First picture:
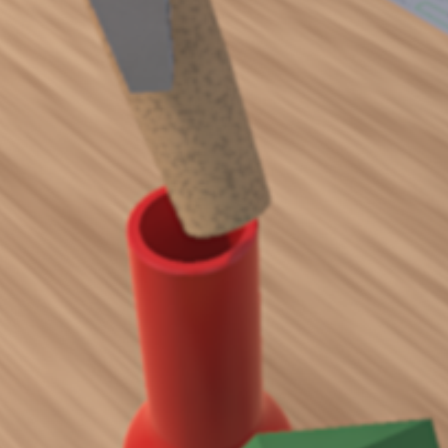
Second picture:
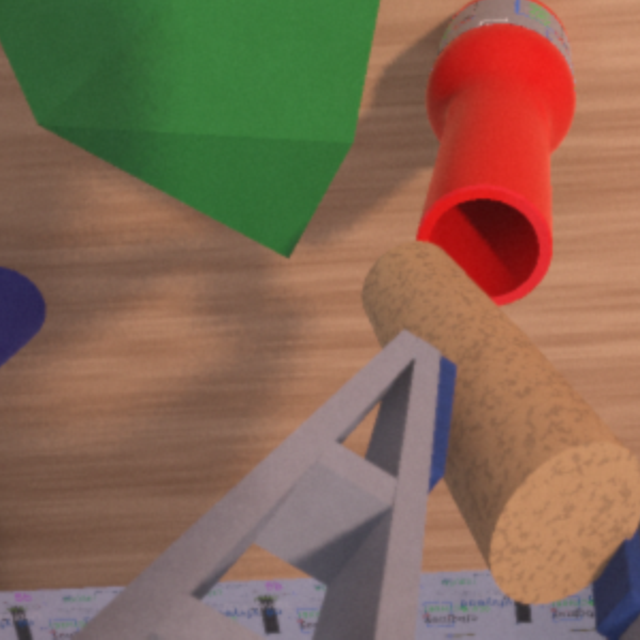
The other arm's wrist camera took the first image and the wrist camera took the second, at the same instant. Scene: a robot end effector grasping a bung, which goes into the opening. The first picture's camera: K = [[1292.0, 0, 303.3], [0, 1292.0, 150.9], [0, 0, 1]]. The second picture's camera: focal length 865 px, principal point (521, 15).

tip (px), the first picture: (228, 212)
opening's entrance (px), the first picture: (192, 223)
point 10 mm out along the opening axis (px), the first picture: (188, 172)
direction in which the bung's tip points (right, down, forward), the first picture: [0.31, 0.89, 0.35]
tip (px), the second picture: (408, 286)
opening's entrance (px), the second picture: (483, 249)
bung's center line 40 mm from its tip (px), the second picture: (565, 514)
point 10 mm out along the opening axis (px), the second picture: (479, 291)
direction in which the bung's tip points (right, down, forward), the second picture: [-0.45, -0.22, 0.87]
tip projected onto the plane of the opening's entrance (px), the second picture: (418, 247)
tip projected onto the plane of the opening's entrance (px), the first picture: (230, 260)
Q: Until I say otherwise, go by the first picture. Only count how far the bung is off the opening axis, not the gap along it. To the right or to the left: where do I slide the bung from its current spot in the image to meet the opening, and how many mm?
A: To the left, 5.0 mm
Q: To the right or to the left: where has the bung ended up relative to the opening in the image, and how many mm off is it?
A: To the right, 5.0 mm
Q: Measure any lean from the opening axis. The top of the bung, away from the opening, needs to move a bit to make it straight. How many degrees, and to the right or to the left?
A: 16.1° to the right
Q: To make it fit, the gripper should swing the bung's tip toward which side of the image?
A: Left
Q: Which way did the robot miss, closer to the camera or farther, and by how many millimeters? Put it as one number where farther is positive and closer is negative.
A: -7.4 mm
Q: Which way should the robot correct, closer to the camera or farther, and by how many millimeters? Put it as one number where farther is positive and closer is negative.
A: +7.4 mm
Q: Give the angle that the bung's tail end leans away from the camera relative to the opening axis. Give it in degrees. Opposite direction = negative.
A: 22.8
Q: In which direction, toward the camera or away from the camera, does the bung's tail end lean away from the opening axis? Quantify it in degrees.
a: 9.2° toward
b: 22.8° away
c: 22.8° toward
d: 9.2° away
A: b
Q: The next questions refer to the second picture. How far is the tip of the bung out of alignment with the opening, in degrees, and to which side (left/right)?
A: 26.9 degrees, left
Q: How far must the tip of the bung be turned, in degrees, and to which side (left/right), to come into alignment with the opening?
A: 26.9 degrees, right
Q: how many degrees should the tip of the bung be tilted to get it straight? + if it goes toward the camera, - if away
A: +6.7°
